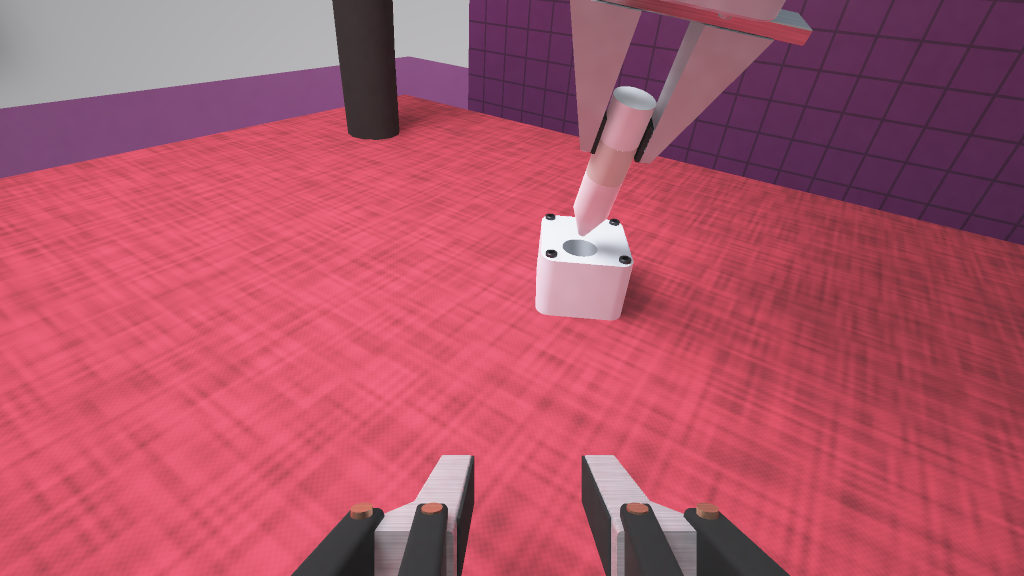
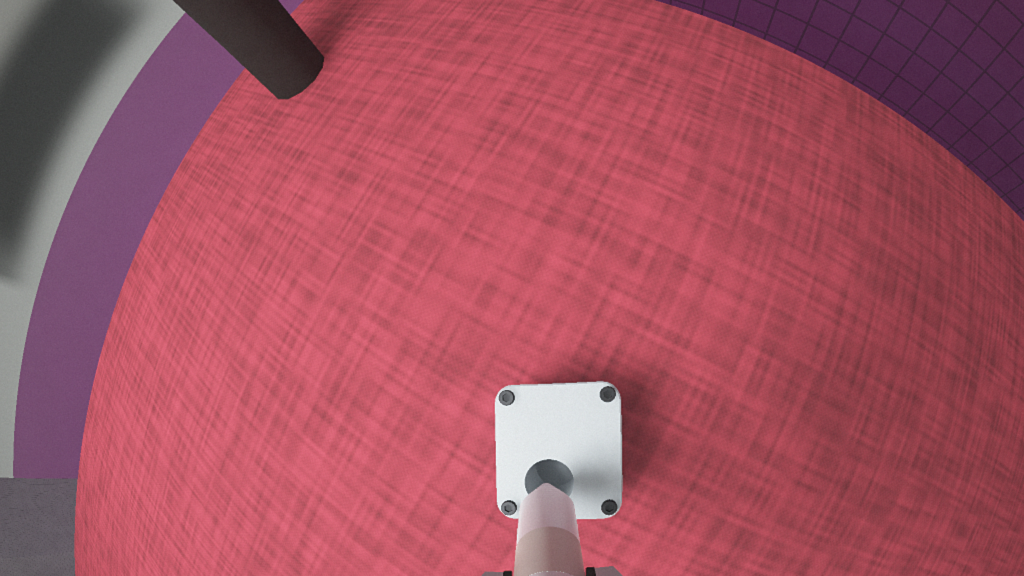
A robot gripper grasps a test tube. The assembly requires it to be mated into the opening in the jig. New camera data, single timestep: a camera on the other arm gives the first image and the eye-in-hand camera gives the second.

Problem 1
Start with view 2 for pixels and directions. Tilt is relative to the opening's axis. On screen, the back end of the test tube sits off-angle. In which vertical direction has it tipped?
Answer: Down
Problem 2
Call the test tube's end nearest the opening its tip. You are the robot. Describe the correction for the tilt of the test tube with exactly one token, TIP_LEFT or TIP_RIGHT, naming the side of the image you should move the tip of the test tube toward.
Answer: TIP_RIGHT
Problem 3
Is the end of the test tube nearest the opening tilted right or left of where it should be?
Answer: left
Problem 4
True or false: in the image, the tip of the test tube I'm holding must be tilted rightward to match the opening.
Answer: True
